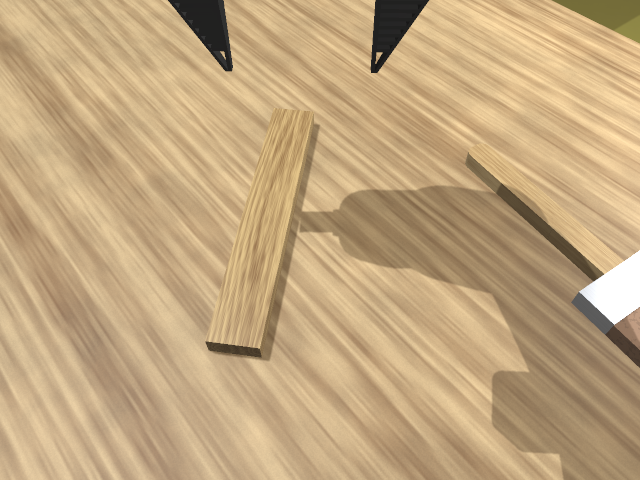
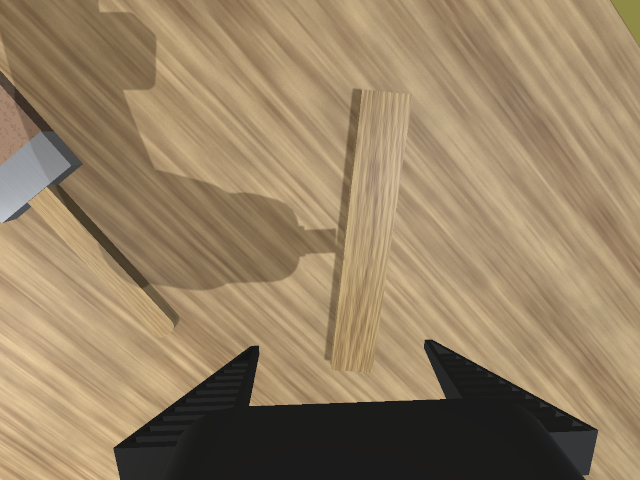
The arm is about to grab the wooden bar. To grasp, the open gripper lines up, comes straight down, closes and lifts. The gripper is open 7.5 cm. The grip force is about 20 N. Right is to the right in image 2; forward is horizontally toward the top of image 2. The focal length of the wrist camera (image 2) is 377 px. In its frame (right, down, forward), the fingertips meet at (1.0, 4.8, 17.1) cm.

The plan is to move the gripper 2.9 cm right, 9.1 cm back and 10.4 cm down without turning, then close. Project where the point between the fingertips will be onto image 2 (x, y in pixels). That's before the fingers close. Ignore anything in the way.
(367, 375)

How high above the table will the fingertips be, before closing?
0.6 cm

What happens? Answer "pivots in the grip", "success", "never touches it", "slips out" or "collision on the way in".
never touches it
